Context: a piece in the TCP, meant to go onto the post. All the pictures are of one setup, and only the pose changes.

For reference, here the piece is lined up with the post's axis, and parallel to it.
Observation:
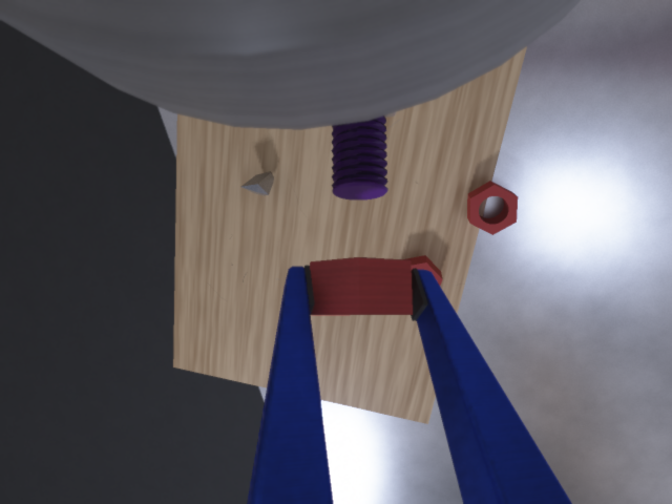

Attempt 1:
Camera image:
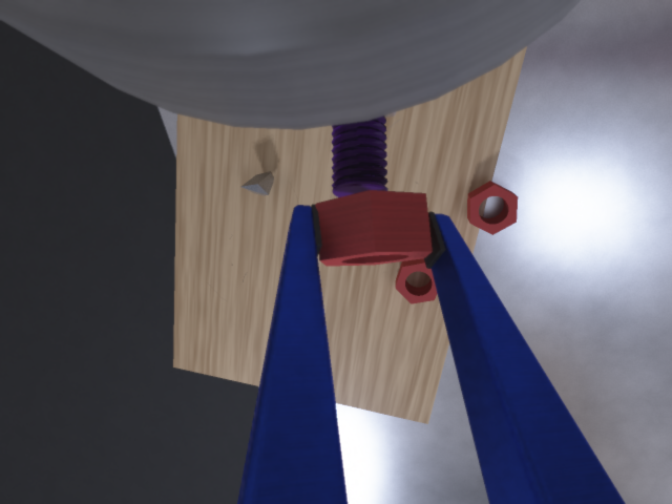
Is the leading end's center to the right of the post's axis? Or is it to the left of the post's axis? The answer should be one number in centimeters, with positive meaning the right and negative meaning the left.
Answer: +0.3
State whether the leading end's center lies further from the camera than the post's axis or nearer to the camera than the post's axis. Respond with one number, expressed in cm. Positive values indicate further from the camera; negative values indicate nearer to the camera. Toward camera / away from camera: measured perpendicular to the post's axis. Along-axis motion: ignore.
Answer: -1.5
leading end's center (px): (370, 205)
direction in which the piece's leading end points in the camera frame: [-0.07, -0.99, 0.15]
